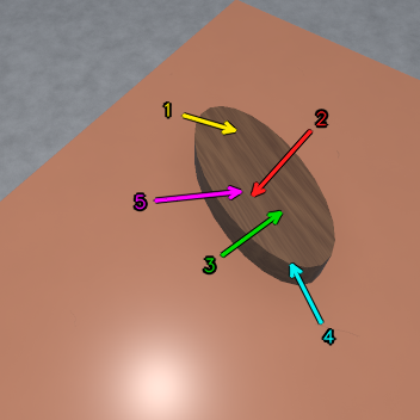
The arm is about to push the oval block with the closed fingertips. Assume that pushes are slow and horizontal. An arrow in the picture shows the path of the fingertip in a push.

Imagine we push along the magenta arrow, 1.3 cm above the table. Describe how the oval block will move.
It slides along with almost no turn.
